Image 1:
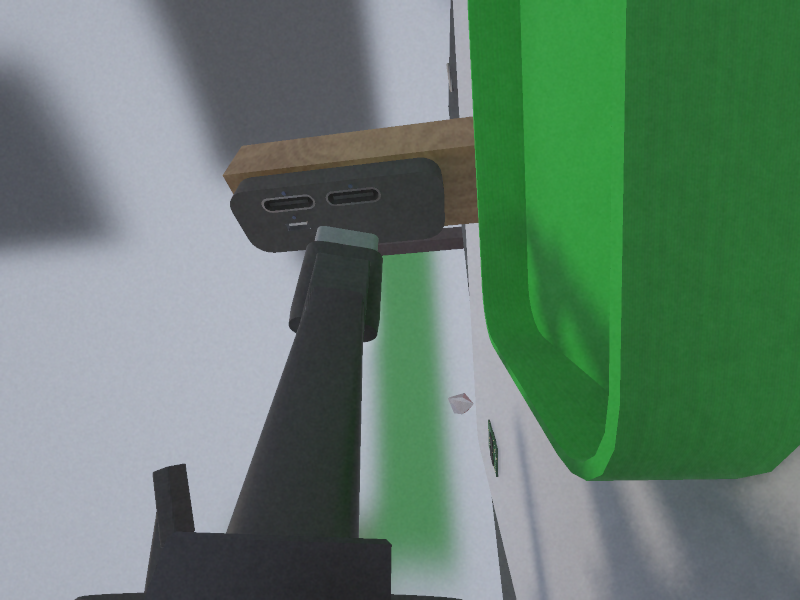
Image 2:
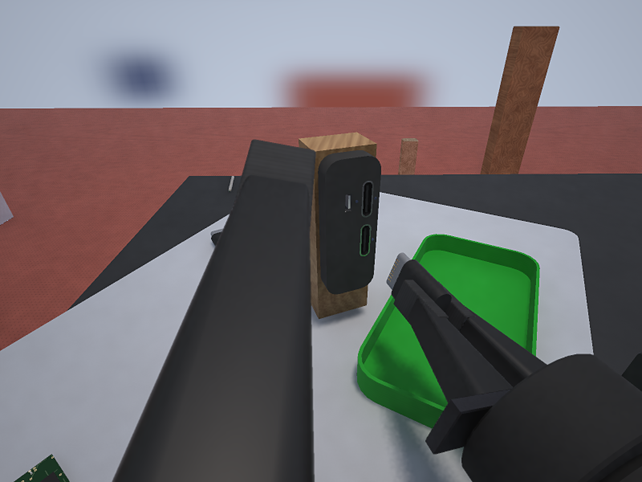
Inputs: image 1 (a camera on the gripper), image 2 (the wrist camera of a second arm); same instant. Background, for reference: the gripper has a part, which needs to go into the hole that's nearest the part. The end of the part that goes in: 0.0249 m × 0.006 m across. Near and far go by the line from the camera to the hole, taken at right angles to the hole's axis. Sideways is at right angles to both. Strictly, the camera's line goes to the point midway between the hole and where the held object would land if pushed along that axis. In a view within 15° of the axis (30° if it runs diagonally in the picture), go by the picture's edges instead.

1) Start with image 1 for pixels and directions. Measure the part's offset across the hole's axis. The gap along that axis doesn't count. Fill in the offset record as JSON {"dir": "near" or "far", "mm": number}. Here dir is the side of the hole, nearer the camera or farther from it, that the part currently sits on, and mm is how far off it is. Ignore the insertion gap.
{"dir": "near", "mm": 5}

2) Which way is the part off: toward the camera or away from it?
Toward the camera, 5 mm.

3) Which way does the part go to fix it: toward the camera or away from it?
Away from the camera, 5 mm.

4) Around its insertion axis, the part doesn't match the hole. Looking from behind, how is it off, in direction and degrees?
Clockwise by 19°

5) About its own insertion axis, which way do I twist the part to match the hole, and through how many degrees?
Counterclockwise, through 19 degrees.

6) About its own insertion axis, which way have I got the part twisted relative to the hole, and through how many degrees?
Clockwise, through 19 degrees.
